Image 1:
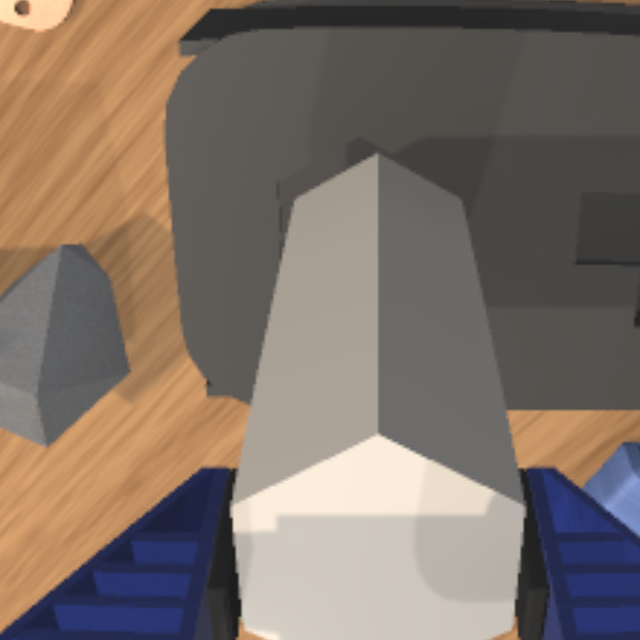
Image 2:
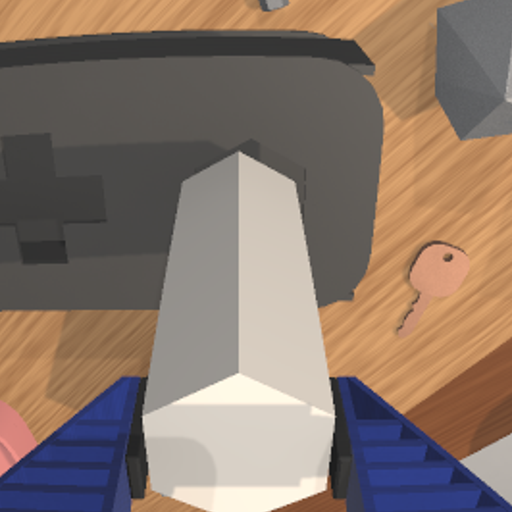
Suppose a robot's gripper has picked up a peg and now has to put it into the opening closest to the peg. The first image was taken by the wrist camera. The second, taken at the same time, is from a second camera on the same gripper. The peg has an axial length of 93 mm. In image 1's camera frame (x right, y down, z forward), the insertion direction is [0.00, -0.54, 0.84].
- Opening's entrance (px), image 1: [360, 225]
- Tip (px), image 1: [378, 243]
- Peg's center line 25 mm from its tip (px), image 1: [378, 300]
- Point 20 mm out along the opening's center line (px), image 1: [358, 266]
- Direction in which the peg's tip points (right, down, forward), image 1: [0.00, -0.54, 0.84]
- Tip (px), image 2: [238, 210]
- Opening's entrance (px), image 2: [250, 197]
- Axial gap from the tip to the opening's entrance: 9 mm
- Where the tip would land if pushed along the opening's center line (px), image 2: [238, 197]
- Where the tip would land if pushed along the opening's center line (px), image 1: [378, 225]

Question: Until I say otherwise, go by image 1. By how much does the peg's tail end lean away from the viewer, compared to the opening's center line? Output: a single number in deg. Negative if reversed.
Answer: 0.0

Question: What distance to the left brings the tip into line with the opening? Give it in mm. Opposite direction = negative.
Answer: 3

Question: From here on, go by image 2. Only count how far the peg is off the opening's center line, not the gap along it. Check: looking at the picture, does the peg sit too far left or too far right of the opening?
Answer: Too far left

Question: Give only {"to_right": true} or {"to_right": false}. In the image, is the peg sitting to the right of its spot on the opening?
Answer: {"to_right": false}
